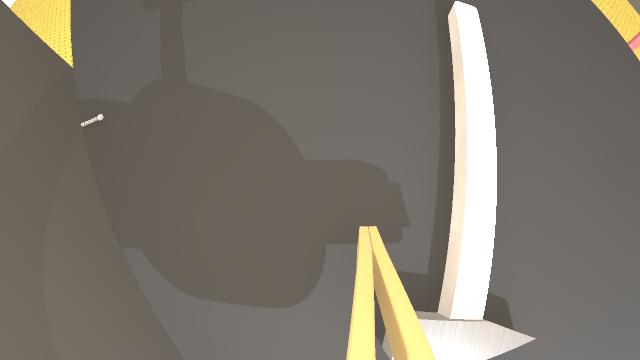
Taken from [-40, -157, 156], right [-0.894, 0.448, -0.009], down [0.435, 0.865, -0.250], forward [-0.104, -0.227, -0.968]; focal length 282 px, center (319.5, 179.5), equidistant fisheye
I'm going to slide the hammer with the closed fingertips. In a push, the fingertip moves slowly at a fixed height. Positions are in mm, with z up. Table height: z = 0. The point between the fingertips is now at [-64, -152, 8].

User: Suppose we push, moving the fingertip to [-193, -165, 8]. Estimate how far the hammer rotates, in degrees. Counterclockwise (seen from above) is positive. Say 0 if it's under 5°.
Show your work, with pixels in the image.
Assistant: The push goes from [366, 237] to [514, 126].
In the image, it goes mostly right.
The center of mass is at [459, 305].
The push's line passes above the center of mass.
Pushing right, above the center of mass, turns it clockwise.
Answer: -25

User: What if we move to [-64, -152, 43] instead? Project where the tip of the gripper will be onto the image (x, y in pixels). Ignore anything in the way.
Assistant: [380, 233]

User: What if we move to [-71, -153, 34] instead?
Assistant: [389, 224]

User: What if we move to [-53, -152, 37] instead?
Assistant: [354, 246]

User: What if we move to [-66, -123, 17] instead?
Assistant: [399, 285]

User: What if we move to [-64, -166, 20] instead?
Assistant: [357, 212]
